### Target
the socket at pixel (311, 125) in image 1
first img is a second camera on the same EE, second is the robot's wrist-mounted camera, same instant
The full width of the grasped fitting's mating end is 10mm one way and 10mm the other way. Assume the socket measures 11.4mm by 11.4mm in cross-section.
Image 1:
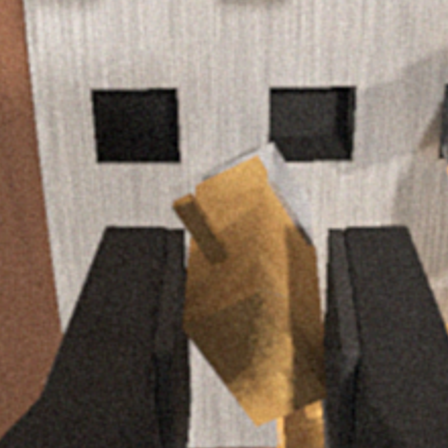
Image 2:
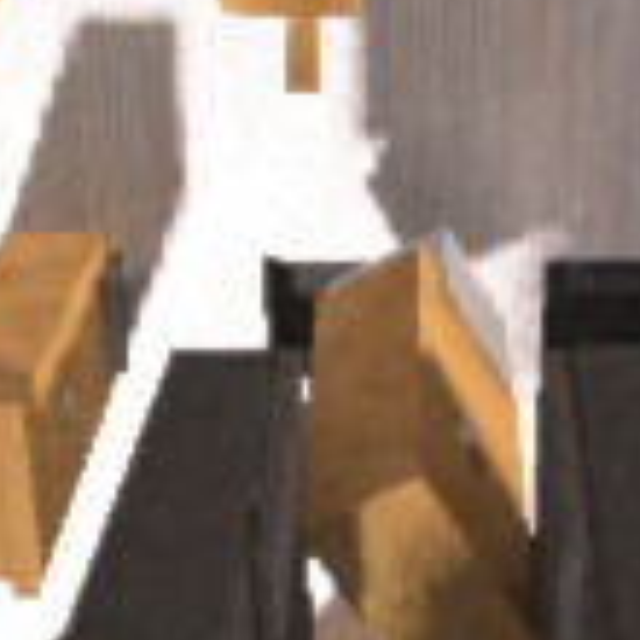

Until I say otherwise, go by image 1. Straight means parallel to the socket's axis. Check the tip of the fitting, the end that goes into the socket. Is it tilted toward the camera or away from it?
Away from it
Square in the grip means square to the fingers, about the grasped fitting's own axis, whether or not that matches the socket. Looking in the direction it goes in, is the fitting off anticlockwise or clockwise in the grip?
anticlockwise
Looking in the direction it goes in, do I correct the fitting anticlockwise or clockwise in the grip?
clockwise
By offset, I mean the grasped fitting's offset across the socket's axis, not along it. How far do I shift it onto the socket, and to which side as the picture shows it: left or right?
8 mm to the right
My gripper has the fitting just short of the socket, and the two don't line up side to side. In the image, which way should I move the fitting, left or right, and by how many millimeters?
Right, 8 mm
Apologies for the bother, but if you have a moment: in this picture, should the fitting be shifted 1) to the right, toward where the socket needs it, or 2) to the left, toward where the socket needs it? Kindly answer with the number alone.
1
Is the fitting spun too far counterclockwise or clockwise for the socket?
Counterclockwise
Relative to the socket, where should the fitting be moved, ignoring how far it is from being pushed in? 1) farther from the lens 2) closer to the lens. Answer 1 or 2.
2
